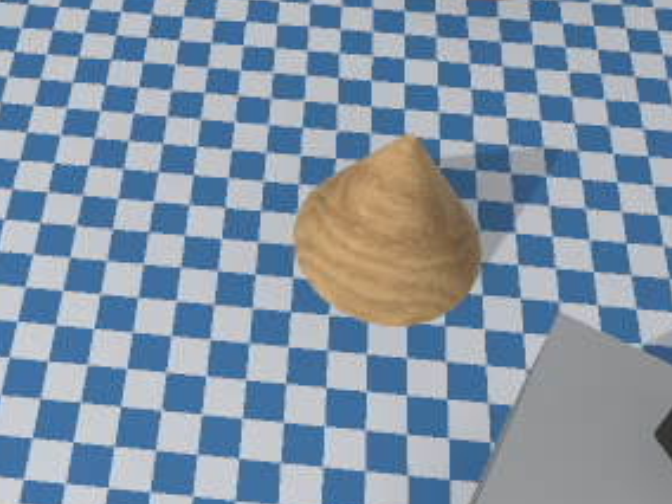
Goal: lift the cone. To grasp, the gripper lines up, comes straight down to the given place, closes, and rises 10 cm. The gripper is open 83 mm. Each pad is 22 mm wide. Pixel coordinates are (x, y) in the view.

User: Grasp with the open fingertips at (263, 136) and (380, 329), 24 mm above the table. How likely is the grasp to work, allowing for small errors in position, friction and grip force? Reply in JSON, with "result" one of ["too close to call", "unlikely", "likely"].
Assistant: {"result": "unlikely"}
